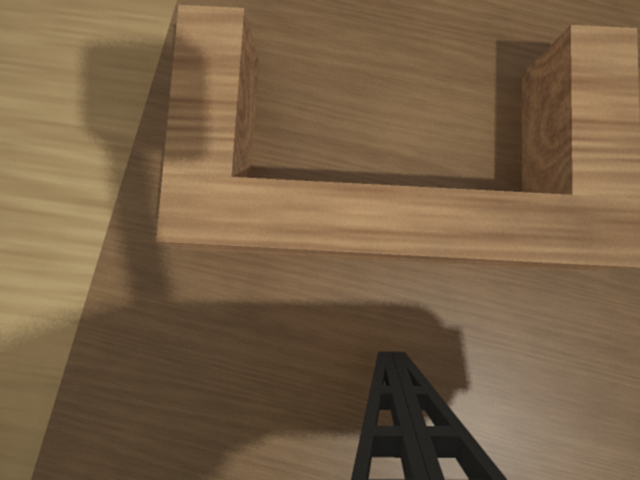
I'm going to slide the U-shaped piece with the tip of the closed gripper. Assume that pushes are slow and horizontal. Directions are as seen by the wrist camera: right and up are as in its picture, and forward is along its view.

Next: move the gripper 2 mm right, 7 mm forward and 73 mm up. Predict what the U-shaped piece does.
It slides along with almost no turn.

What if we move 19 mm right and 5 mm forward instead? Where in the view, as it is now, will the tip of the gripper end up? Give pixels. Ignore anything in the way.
(439, 353)

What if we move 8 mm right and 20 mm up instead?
(414, 302)

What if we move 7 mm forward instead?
(387, 352)
